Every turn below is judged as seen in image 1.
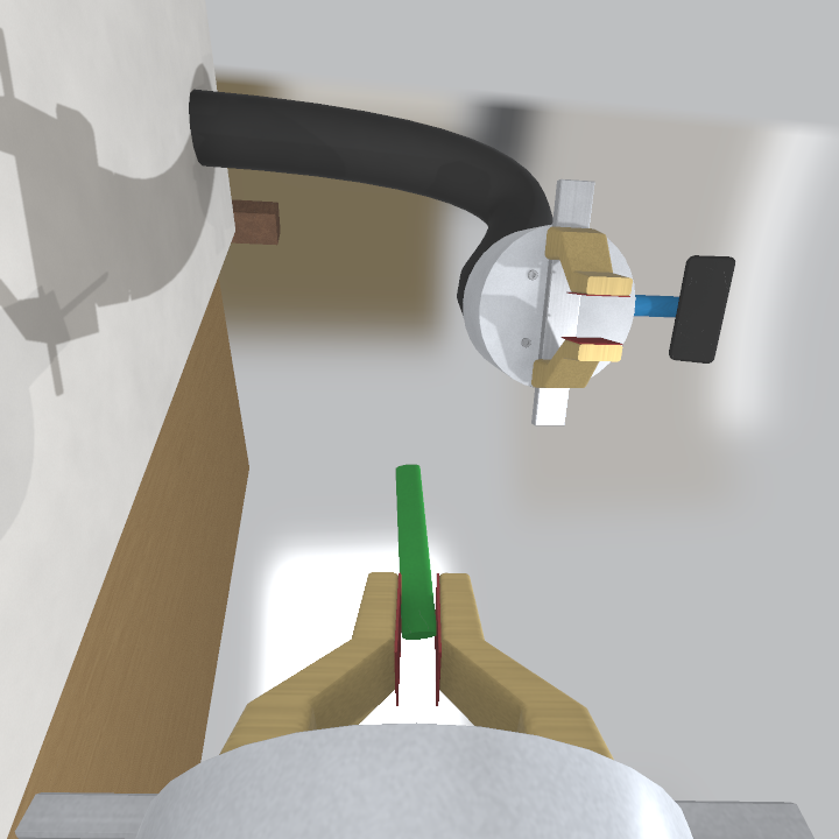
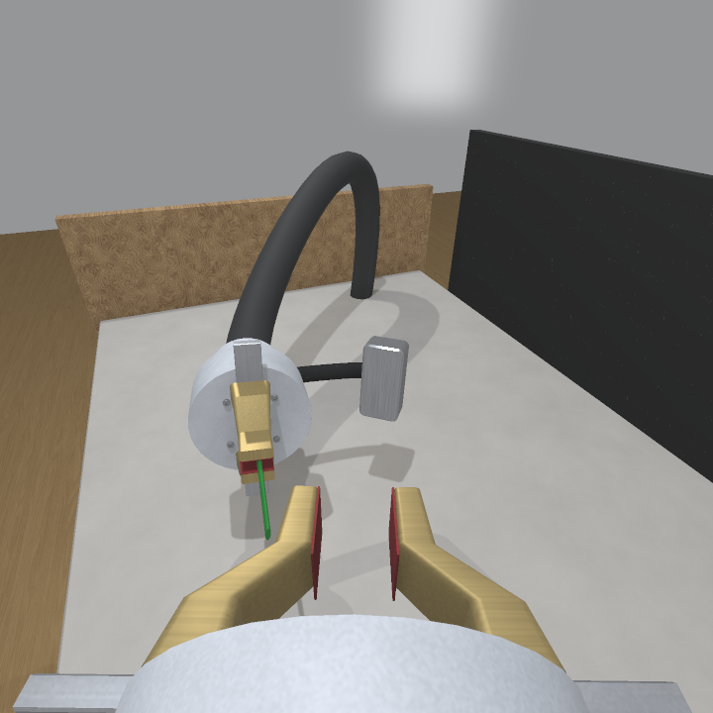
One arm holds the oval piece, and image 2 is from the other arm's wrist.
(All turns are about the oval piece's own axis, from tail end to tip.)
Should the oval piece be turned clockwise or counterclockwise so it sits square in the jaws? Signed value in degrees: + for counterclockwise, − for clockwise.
-5
